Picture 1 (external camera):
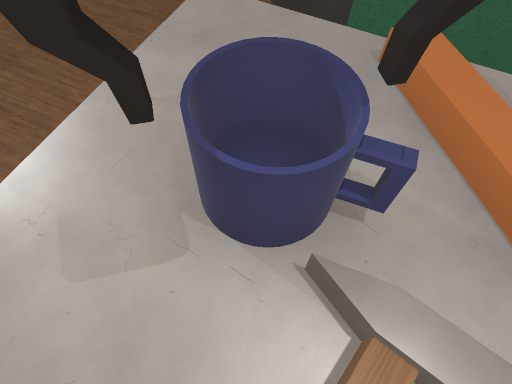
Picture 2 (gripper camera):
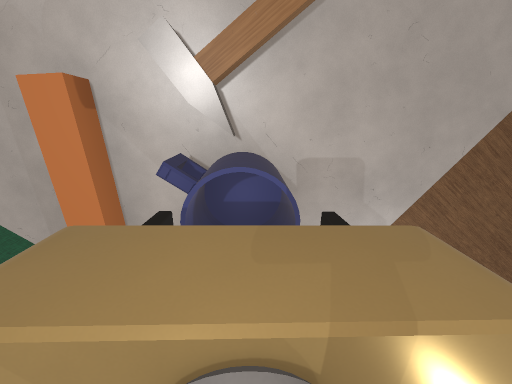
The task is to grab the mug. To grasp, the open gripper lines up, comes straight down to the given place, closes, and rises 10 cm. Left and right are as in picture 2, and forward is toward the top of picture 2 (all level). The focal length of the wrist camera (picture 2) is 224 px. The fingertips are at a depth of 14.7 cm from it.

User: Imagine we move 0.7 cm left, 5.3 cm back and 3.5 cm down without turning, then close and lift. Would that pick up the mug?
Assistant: No

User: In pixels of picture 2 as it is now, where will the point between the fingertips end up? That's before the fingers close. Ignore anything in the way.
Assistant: (240, 258)

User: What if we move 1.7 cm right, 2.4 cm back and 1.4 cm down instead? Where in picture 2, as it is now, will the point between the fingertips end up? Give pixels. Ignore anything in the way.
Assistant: (270, 240)

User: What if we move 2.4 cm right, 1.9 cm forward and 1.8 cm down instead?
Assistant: (281, 184)

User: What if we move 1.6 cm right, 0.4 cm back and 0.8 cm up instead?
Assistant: (272, 229)

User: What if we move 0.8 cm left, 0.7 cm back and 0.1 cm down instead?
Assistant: (236, 228)
